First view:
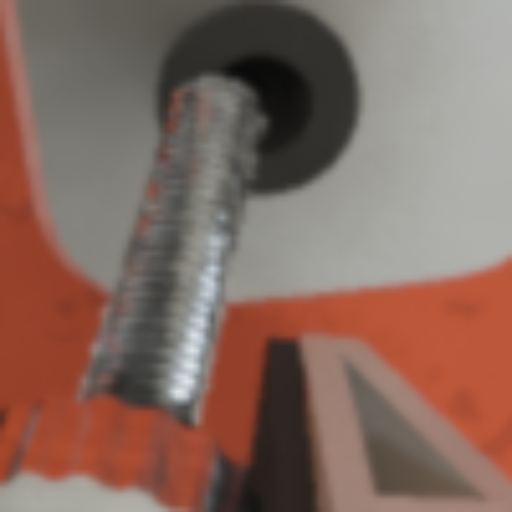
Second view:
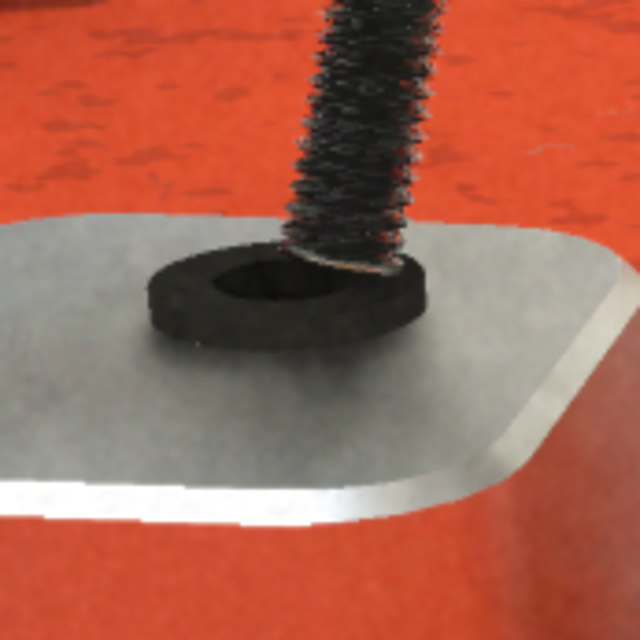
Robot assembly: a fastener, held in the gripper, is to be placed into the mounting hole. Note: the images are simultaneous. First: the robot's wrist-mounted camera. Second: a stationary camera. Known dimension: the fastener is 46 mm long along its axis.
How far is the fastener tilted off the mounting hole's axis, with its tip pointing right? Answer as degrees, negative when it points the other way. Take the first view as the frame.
+11
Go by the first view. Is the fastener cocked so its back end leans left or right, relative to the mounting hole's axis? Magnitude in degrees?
11° left
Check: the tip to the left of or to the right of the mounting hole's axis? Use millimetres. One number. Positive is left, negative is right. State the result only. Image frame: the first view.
+3.4
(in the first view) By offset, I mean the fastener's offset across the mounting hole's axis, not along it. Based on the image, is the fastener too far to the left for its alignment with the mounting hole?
Yes
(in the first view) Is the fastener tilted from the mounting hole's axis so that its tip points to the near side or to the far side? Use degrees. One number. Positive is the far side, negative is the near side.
-14
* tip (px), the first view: x=218, y=114
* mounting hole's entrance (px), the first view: x=258, y=104
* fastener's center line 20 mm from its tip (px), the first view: x=173, y=281
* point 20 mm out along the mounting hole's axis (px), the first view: x=270, y=213
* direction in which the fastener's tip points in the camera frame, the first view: [0.21, -0.51, 0.83]
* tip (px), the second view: x=338, y=262
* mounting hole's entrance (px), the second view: x=286, y=279
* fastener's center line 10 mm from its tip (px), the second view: x=367, y=103
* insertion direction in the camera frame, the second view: [-0.01, 0.91, 0.41]
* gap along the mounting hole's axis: 1.2 mm
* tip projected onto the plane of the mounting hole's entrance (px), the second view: x=339, y=281
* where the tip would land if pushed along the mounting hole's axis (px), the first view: x=217, y=108
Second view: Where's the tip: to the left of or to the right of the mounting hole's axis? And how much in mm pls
3.2 mm right
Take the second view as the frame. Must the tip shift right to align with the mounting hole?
no
